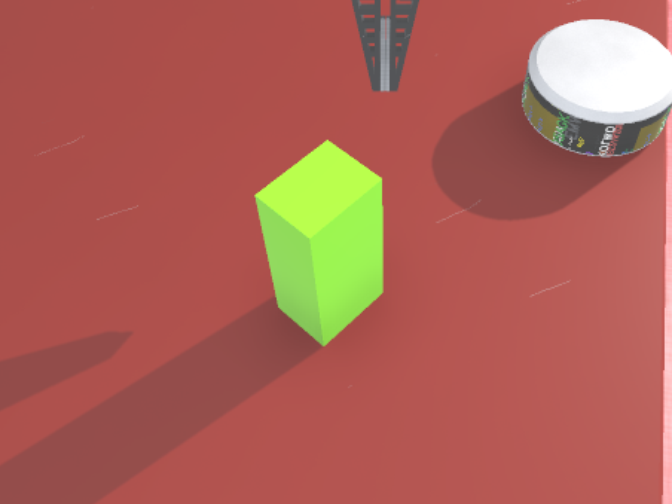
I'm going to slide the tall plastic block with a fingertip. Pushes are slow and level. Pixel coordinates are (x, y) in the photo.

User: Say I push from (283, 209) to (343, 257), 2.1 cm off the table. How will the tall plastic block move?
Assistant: It slides, and turns clockwise by about 35° (seen from above).

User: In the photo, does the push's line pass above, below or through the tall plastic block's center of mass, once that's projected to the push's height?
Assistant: Above it

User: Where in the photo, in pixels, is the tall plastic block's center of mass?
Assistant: (325, 249)

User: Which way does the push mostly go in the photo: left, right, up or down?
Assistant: right
